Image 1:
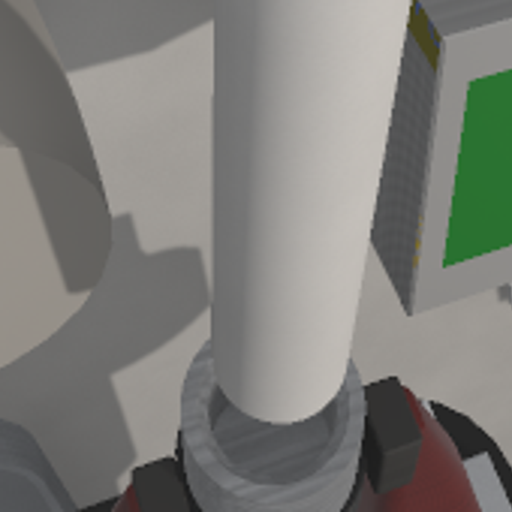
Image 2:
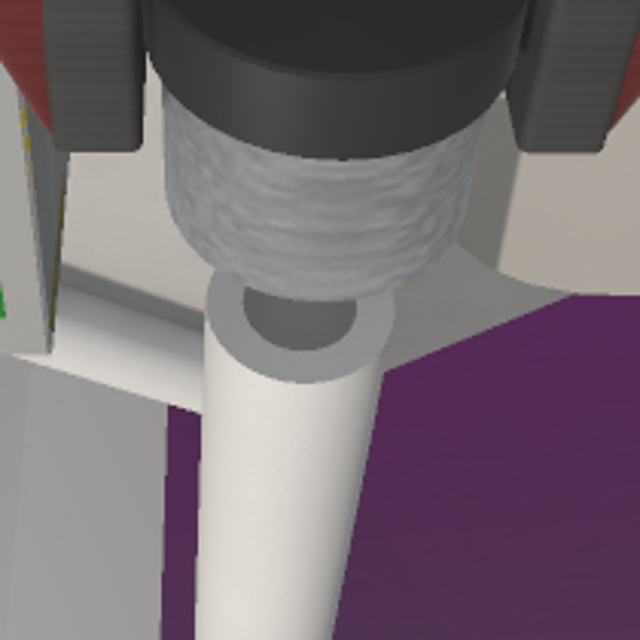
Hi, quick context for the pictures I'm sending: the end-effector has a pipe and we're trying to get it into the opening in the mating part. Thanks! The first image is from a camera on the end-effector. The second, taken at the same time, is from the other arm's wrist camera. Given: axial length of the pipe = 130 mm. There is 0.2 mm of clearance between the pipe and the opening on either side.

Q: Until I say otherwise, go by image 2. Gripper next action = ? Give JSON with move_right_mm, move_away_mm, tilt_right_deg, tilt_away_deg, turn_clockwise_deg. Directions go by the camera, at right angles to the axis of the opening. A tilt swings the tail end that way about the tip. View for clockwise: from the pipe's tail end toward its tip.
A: {"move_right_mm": 0.5, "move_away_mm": 0.5, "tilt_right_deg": 1, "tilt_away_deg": 0, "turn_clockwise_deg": 0}
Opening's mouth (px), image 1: [272, 403]
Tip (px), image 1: [279, 352]
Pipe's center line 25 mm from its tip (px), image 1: [286, 276]
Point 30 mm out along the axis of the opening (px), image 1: [276, 322]
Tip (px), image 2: [300, 303]
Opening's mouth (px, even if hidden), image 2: [315, 179]
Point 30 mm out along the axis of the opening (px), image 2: [300, 352]
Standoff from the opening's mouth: 2.0 cm
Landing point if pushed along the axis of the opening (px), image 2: [310, 183]
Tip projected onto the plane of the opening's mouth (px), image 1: [277, 405]
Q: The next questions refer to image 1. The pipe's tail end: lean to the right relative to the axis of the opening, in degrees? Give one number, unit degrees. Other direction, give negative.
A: 1
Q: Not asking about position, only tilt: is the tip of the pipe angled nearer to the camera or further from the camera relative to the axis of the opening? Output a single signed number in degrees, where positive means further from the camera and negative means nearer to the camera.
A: 0
